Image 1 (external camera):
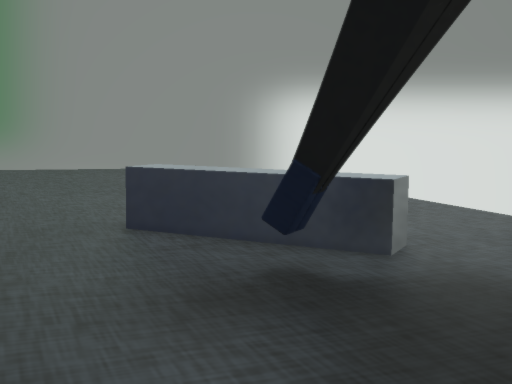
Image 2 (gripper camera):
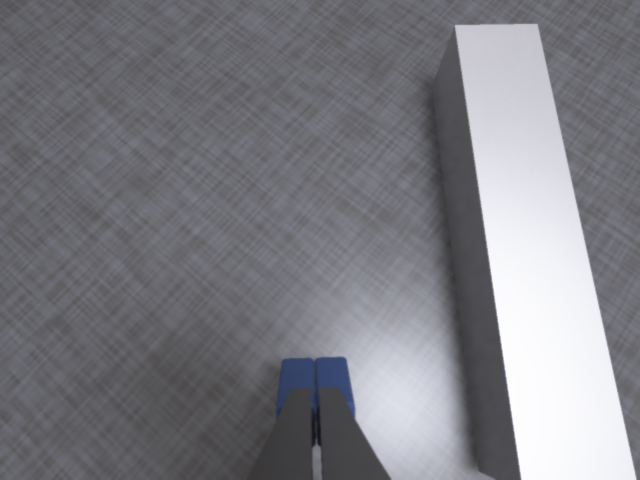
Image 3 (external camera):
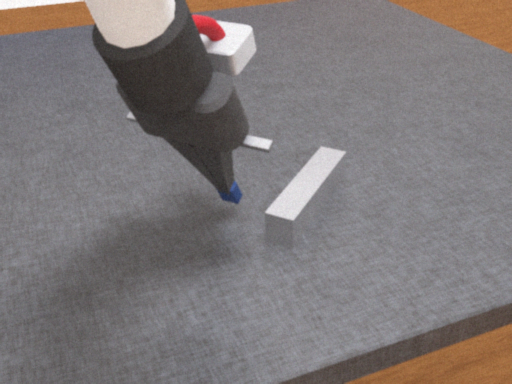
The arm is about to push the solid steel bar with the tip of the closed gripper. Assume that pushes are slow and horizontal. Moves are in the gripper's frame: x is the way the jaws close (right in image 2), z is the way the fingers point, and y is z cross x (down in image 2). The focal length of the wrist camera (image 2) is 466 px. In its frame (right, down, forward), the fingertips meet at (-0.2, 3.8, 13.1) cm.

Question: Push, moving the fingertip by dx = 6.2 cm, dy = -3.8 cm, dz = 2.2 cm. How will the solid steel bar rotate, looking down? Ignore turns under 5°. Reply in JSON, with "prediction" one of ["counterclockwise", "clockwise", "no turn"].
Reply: {"prediction": "no turn"}

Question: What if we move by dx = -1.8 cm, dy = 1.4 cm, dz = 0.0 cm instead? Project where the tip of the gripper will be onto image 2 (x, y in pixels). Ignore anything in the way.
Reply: (251, 423)

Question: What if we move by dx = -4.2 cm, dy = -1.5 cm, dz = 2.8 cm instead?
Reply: (185, 297)

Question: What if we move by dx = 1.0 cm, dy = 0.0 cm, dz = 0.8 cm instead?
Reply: (347, 362)
